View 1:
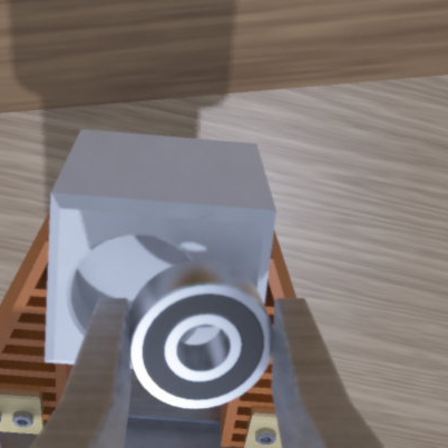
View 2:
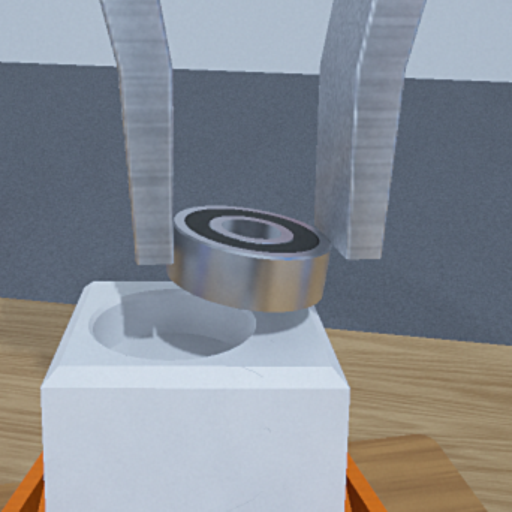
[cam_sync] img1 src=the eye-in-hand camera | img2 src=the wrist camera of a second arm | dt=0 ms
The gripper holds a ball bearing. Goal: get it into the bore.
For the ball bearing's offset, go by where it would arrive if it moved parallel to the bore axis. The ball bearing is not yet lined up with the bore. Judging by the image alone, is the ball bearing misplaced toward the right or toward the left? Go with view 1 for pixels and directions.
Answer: Toward the right
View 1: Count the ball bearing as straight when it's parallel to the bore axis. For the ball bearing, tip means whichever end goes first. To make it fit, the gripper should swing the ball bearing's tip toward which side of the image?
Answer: Right
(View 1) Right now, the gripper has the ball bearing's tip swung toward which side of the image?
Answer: Left
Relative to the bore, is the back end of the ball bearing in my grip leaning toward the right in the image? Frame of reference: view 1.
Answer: Yes
